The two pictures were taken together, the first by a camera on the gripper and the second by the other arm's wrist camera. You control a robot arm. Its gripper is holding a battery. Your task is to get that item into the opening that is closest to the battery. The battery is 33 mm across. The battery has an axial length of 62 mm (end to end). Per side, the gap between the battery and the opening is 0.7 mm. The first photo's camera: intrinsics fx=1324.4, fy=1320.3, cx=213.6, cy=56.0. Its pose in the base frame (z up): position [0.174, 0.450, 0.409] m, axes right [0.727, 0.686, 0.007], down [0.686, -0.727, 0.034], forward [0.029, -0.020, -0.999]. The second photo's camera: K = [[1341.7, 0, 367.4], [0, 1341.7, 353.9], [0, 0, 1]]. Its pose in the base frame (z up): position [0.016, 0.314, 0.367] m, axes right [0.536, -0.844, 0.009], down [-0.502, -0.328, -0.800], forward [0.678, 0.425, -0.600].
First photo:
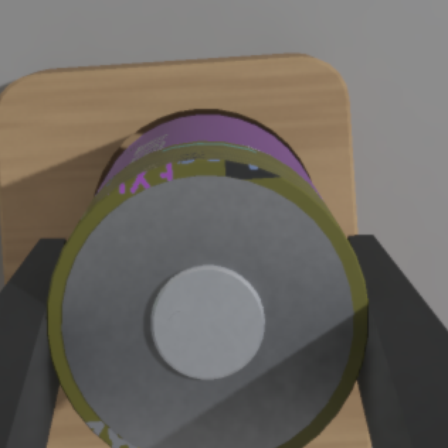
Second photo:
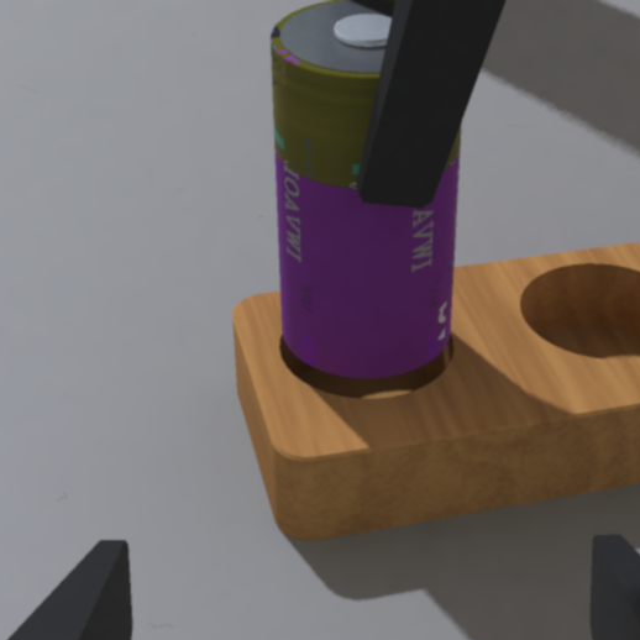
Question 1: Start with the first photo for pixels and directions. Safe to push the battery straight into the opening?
Yes. It's lined up and straight, so guide it straight in.
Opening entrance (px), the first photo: (205, 222)
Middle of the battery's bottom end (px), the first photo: (207, 225)
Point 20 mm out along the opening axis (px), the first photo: (205, 245)
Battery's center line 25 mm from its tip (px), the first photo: (207, 256)
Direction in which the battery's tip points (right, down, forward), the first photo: [-0.01, -0.03, 1.00]
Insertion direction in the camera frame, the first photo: [-0.01, -0.03, 1.00]
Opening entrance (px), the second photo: (366, 344)
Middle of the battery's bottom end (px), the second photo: (366, 328)
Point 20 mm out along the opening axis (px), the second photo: (367, 258)
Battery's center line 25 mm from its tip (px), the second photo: (366, 218)
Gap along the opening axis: 3.7 mm
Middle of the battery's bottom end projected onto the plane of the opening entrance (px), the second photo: (366, 343)
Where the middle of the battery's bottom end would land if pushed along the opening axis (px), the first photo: (207, 221)
